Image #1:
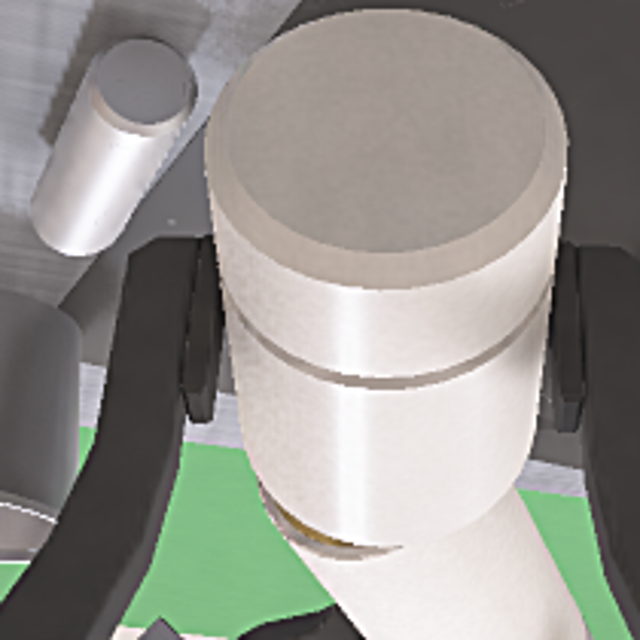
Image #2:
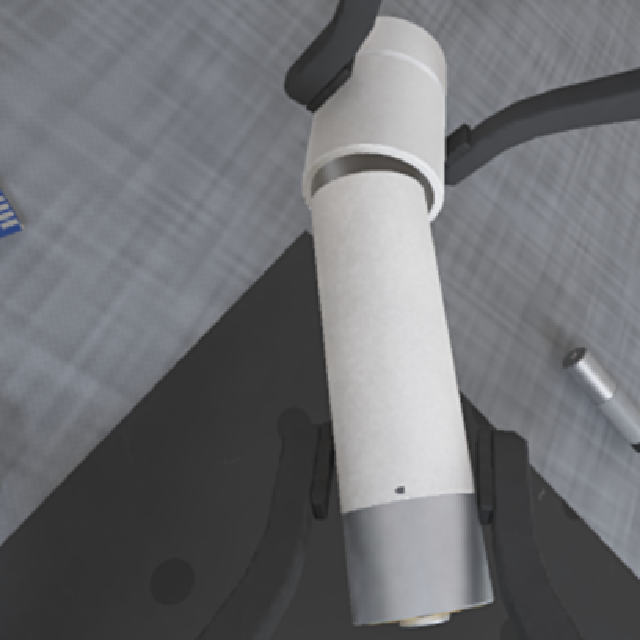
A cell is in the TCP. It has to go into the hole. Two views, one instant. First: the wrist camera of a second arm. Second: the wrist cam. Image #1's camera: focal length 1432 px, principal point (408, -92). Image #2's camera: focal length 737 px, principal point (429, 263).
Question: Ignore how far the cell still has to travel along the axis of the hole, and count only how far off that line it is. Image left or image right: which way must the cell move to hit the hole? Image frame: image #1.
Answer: Image right

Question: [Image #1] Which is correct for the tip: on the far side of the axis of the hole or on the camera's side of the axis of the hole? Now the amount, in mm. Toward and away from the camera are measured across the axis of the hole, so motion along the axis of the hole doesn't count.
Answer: camera's side, 2 mm

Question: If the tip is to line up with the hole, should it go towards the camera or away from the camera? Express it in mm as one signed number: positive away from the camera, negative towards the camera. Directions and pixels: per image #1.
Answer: 2

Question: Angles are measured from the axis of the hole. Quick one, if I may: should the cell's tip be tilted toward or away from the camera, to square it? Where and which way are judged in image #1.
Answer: Away

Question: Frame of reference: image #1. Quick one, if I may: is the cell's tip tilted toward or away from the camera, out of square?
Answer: Toward

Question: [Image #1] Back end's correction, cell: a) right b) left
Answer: b

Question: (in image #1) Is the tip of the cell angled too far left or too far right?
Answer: Too far left
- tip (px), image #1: (362, 441)
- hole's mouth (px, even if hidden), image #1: (388, 402)
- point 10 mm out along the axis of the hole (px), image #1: (388, 458)
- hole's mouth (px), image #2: (372, 196)
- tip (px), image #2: (367, 199)
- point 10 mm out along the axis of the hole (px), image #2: (368, 238)
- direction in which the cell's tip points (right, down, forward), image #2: [-0.15, -0.91, 0.39]
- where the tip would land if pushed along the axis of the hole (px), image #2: (369, 185)
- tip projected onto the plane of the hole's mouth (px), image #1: (362, 422)

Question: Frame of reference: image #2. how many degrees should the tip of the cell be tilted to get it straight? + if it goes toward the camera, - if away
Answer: -11°

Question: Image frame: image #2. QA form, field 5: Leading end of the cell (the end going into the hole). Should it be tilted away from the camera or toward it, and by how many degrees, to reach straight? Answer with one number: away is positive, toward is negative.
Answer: 11°

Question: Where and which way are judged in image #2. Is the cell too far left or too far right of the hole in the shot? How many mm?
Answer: Left, 1 mm
